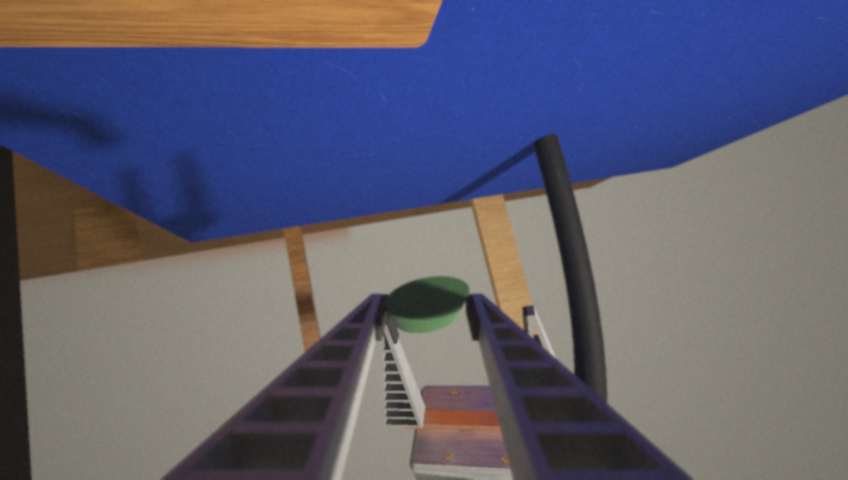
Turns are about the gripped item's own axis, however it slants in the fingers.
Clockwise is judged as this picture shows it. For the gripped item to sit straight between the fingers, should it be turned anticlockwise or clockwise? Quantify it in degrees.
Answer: 11.6 deg clockwise
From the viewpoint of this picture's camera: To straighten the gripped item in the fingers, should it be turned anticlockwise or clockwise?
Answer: clockwise
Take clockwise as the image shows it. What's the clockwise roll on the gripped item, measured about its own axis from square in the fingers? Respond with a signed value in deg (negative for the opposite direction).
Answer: -11.6
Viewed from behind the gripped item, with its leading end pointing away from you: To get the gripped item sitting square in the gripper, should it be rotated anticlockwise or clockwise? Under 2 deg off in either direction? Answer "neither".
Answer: clockwise
